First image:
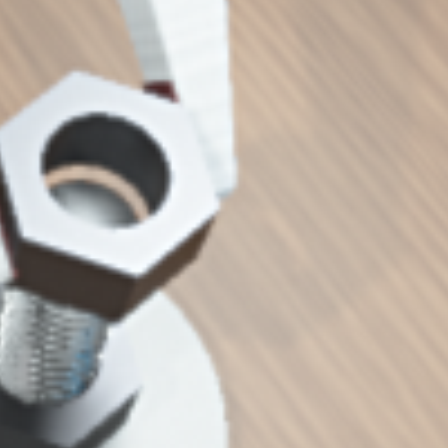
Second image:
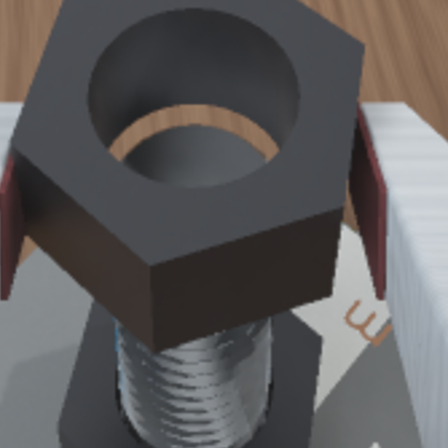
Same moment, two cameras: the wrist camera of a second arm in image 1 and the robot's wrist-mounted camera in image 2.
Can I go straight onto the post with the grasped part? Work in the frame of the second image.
Yes. It's lined up and straight, so guide it straight on.
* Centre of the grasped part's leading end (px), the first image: [87, 222]
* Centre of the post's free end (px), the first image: [85, 228]
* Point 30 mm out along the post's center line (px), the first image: [127, 108]
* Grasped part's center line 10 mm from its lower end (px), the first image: [101, 184]
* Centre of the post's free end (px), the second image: [194, 196]
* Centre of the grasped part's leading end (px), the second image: [194, 186]
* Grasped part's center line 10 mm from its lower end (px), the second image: [193, 118]
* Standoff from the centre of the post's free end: 2 mm
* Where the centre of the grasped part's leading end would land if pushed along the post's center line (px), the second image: [194, 196]
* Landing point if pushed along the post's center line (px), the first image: [85, 228]
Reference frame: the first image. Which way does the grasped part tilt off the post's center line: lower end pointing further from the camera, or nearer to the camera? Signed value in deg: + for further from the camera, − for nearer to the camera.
-0.1
